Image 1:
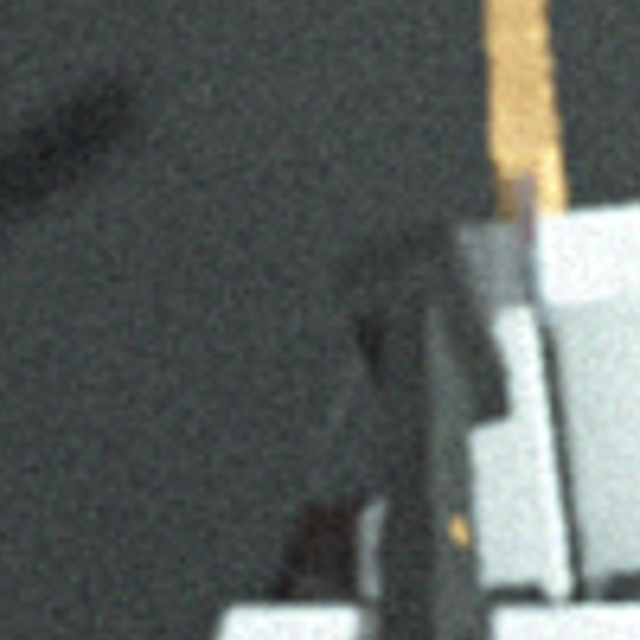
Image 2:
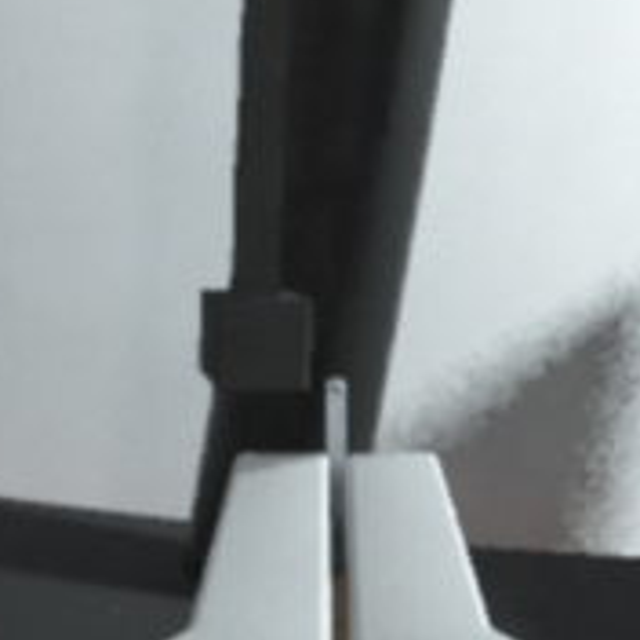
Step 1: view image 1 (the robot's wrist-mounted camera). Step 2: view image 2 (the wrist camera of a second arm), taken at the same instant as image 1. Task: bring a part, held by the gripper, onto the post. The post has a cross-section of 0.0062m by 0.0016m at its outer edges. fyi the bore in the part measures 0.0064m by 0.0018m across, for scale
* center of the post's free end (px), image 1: (534, 288)
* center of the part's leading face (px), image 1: (427, 311)
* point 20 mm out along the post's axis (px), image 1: (542, 411)
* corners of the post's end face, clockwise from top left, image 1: (519, 250), (541, 248), (550, 326), (528, 328)
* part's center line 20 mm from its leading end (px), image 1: (429, 432)
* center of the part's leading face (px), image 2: (250, 380)
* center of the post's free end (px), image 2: (336, 383)
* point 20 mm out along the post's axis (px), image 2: (336, 168)
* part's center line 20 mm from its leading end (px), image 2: (257, 165)
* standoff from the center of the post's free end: 0.3 mm
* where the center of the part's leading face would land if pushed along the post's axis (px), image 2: (250, 384)
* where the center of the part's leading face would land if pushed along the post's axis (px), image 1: (427, 309)
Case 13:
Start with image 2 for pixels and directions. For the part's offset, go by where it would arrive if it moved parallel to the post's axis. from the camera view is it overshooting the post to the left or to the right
to the left
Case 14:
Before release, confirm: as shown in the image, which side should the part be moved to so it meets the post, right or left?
Right
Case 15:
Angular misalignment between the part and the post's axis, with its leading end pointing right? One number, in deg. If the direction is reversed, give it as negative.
-2
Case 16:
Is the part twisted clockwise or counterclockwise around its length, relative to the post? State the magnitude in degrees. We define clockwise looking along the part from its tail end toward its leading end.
counterclockwise, 12°
